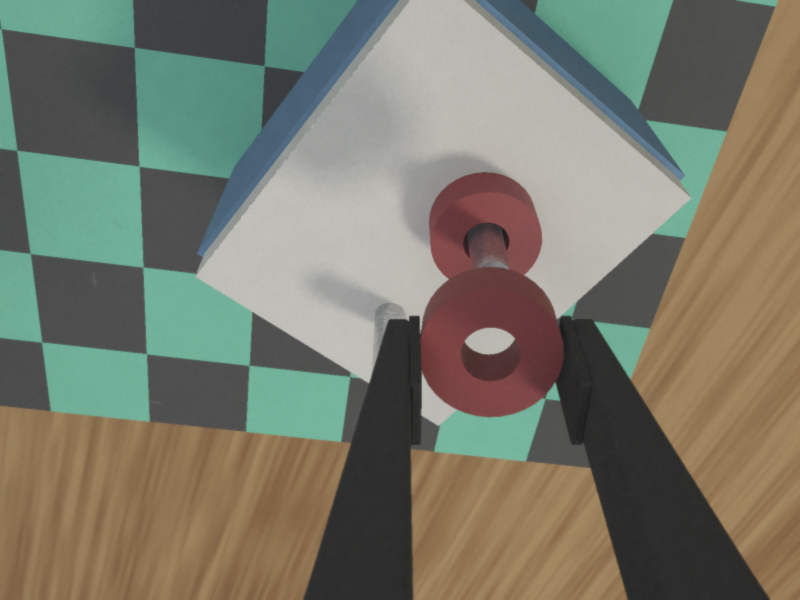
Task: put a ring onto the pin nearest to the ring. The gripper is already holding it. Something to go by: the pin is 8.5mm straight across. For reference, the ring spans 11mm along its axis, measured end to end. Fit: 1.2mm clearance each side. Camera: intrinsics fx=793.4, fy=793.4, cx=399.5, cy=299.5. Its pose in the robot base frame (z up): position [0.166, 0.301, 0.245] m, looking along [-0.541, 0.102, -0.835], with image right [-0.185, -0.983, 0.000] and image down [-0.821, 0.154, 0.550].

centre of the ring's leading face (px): (488,329)
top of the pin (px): (492,278)
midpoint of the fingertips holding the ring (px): (487,343)
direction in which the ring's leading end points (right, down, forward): [0.08, -0.38, 0.92]
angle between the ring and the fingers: 12°
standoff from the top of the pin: 21.0 mm
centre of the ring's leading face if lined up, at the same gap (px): (503,334)
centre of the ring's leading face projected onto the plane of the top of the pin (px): (479,273)

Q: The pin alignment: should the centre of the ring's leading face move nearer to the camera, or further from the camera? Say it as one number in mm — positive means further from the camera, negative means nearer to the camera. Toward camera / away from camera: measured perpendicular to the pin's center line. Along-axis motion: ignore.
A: 1.8

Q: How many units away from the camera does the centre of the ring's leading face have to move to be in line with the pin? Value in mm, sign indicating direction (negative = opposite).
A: 1.8

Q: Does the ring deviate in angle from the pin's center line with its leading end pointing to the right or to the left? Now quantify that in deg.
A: right, 2°

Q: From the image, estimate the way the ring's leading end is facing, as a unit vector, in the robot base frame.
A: [-0.20, -0.04, -0.98]

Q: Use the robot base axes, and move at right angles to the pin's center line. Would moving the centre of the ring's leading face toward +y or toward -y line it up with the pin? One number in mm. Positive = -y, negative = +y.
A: 2.6

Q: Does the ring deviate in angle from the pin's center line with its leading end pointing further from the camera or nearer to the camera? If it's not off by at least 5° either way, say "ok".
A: further

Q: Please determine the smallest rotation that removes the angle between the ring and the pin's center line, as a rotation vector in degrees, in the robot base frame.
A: [2, -11, 0]

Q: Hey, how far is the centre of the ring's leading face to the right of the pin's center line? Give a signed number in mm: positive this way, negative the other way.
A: -2.6

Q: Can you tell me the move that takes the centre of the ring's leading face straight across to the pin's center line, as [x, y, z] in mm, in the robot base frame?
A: [-1.8, -2.6, 0.0]
